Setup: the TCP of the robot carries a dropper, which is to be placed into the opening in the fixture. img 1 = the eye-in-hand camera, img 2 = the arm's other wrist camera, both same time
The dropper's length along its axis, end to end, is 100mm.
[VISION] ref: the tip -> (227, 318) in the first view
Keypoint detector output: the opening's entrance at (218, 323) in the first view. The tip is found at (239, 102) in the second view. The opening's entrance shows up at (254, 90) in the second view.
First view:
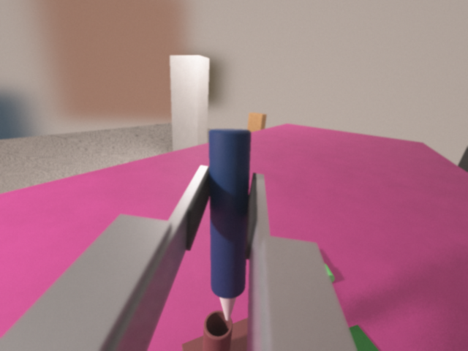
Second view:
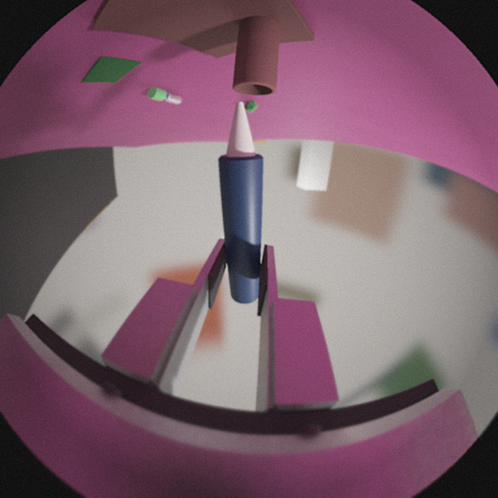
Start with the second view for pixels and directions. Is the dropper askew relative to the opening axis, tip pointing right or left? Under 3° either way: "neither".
Left
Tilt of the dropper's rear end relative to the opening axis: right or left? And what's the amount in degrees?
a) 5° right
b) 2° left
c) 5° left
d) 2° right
a
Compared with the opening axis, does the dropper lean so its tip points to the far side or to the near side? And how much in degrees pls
6° to the near side
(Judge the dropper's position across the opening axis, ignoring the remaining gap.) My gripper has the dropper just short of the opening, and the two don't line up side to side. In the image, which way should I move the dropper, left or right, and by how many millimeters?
Right, 5.0 mm
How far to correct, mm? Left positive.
-5.0 mm
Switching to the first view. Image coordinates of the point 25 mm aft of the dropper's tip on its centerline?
(228, 280)
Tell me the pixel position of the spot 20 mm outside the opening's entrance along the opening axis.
(220, 297)
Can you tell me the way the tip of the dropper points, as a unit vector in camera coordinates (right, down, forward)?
[-0.02, 0.96, 0.27]
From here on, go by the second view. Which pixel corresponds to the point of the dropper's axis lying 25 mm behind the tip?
(240, 164)
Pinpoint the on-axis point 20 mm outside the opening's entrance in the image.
(250, 138)
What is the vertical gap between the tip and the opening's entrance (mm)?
5.7
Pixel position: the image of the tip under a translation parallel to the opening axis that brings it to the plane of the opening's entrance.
(240, 89)
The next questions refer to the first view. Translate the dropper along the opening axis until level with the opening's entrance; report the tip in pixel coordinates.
(227, 325)
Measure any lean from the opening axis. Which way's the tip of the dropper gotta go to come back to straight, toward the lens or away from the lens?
Away
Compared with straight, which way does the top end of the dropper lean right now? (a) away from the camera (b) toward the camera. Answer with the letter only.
a
